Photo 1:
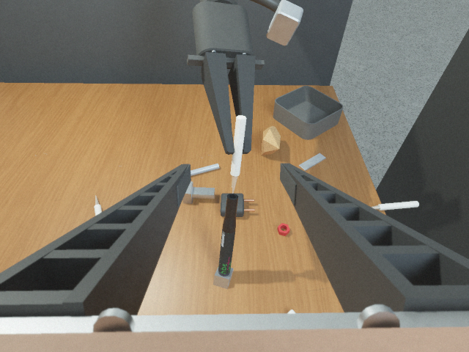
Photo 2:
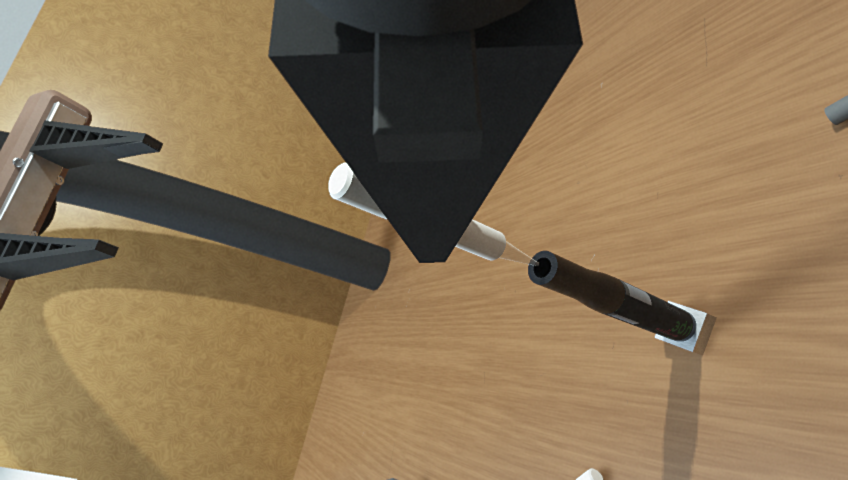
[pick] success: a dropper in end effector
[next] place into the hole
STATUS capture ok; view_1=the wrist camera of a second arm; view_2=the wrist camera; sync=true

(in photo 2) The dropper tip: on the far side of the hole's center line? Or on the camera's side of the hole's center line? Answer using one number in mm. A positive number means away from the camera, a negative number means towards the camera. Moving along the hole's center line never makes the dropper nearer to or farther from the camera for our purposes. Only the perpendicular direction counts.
-0.6

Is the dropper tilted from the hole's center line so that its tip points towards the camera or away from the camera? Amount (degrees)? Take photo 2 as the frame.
0°

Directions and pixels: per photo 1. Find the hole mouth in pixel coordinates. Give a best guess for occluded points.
[232, 196]

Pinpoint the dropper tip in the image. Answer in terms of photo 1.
[232, 193]

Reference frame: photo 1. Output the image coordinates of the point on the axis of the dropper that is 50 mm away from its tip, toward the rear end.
[237, 152]

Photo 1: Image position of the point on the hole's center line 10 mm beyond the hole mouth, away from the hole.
[233, 189]

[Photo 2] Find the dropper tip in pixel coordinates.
[537, 264]

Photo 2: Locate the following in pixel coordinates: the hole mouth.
[542, 267]

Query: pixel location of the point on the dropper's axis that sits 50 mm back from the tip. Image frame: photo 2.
[441, 223]

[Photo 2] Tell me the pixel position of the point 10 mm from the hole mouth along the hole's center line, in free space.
[526, 260]

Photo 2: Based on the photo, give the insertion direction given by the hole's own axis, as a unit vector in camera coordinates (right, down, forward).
[0.72, 0.28, 0.64]

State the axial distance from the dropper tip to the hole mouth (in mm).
4.2 mm

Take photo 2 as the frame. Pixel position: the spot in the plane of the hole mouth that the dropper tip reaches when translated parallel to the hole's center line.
[544, 267]

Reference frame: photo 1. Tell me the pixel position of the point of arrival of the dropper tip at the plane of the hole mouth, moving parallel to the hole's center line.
[232, 196]
